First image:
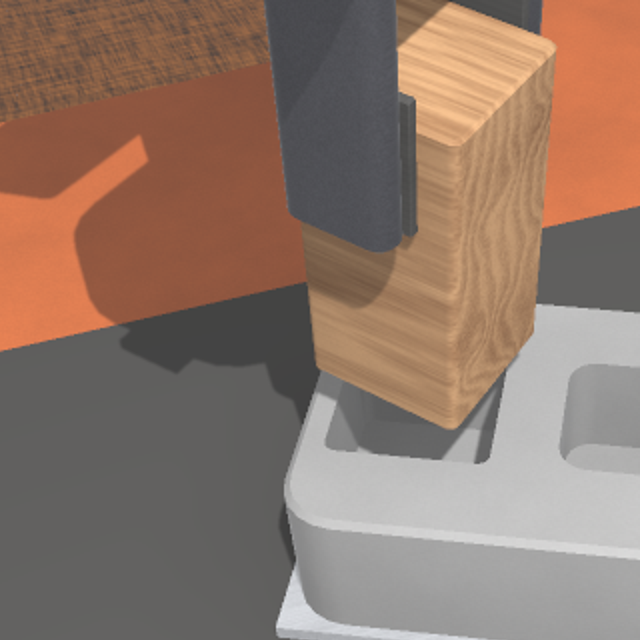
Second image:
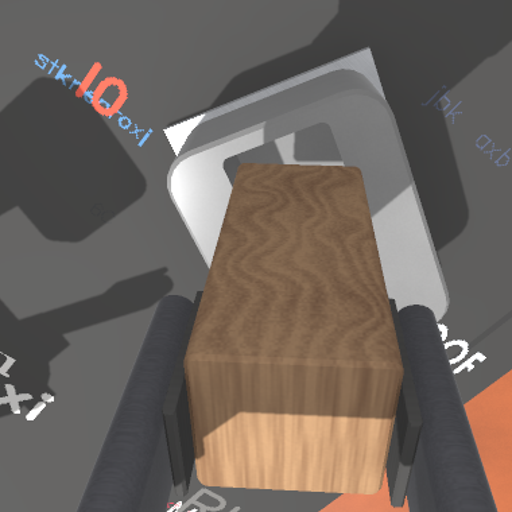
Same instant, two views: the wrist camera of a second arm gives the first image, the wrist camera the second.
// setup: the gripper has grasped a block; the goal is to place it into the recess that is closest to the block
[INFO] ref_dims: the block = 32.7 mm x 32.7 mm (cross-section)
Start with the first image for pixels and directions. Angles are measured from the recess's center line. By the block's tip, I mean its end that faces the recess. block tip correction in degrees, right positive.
2
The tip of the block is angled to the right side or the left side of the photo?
It is angled to the left side.
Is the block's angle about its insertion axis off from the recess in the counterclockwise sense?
No.
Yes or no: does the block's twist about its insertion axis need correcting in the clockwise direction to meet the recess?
No
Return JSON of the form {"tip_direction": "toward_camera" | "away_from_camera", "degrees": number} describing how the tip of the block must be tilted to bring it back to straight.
{"tip_direction": "toward_camera", "degrees": 5}
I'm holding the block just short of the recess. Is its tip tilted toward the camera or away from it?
Away from the camera.
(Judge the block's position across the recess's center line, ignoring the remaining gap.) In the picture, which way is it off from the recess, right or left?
right
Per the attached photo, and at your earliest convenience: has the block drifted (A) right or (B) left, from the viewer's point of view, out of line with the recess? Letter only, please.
A
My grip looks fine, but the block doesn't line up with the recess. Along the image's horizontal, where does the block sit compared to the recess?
To the right of it.
